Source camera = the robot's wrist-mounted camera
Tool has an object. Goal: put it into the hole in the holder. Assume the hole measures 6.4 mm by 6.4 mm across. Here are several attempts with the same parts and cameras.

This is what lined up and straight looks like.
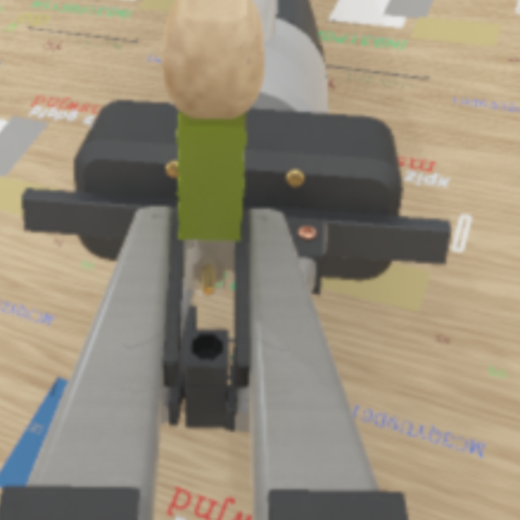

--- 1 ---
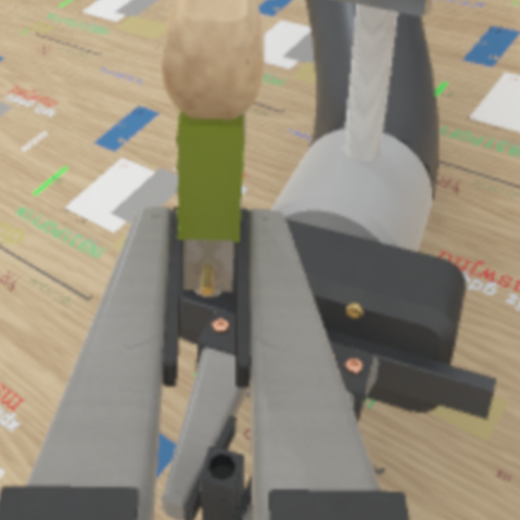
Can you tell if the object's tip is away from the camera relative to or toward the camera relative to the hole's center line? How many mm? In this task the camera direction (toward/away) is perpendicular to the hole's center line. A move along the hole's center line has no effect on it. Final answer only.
Away, 1.1 mm
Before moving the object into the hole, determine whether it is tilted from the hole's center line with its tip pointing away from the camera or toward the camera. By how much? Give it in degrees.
Away, 1°
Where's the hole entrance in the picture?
(221, 466)
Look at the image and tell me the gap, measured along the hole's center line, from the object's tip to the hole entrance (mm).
66.9 mm

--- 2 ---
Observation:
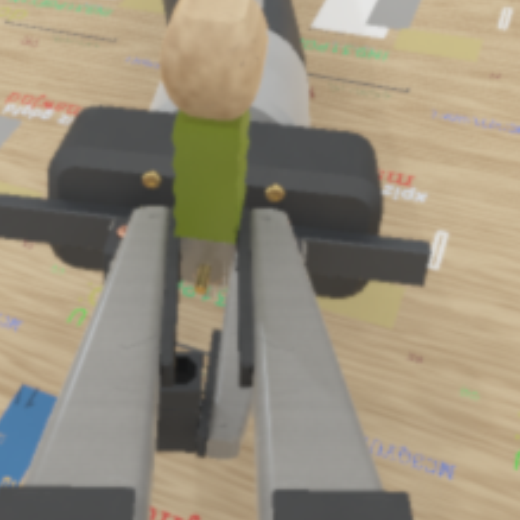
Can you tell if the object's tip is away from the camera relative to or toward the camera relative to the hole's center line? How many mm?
Away, 6.4 mm
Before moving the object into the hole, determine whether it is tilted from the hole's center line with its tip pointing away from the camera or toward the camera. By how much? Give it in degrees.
0°
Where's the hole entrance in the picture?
(180, 370)
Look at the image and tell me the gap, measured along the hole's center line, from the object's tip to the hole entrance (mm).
19.2 mm

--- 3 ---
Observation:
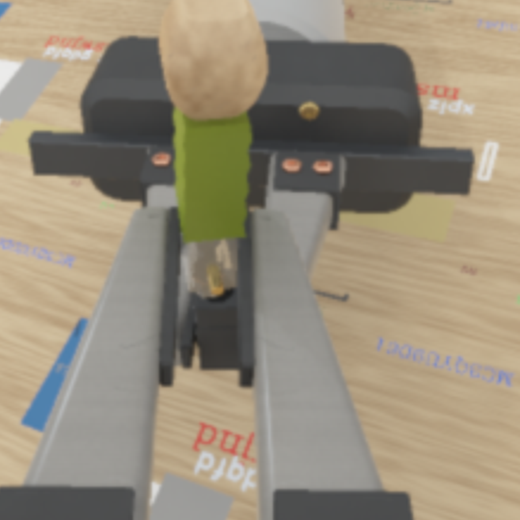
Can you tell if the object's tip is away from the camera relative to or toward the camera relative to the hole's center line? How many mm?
Toward, 3.2 mm
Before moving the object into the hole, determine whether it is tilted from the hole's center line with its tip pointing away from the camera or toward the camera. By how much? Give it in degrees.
Toward, 4°
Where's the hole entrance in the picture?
(217, 288)
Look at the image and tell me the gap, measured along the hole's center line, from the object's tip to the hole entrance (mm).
6.3 mm

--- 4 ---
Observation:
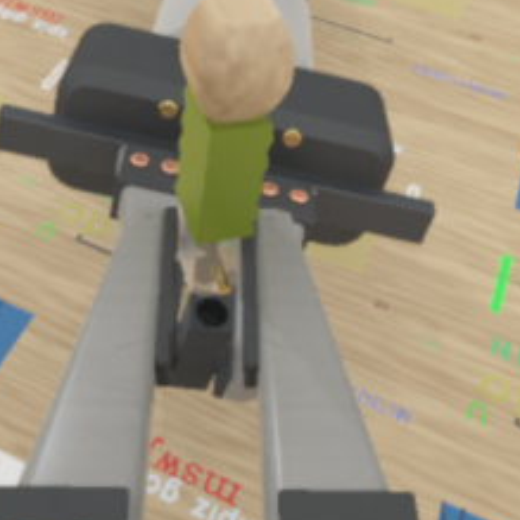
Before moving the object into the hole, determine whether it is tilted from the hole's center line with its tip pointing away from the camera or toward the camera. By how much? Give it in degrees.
Toward, 3°
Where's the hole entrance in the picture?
(211, 312)
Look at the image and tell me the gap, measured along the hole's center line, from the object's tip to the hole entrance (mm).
7.6 mm

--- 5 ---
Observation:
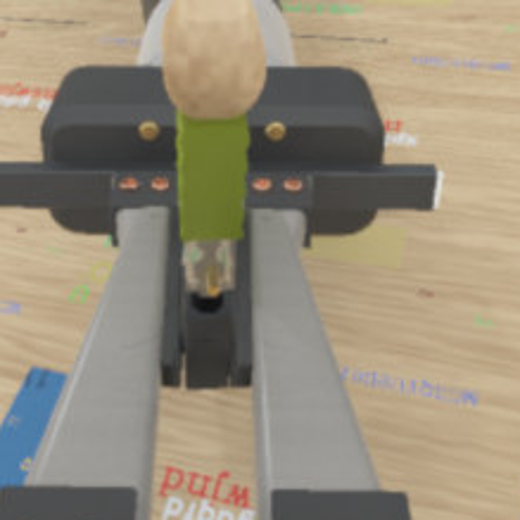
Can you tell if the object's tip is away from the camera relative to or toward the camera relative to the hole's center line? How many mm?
Toward, 0.1 mm
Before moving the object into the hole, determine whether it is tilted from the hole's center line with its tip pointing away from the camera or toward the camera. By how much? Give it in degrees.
0°
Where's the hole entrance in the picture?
(207, 299)
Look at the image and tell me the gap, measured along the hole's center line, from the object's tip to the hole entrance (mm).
4.5 mm
